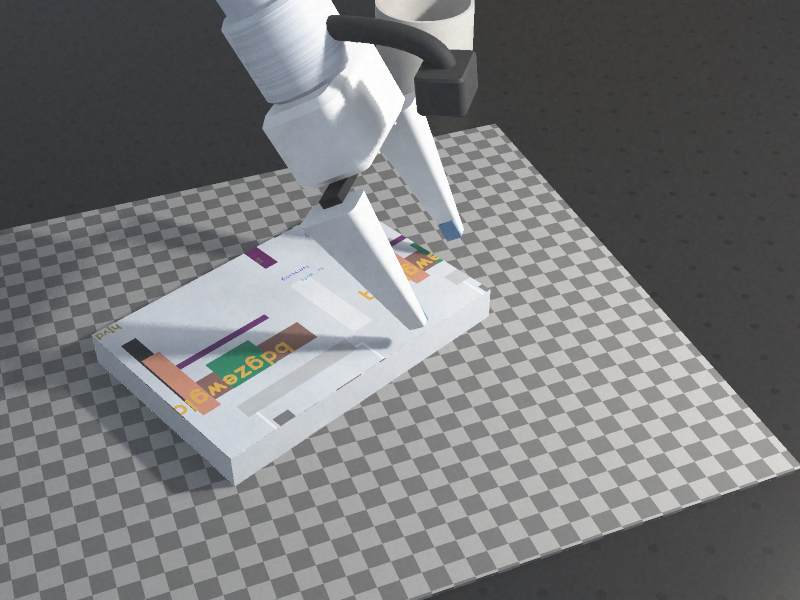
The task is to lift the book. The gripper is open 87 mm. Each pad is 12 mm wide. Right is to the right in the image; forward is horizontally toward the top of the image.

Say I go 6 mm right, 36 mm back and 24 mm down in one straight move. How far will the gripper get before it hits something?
About 22 mm
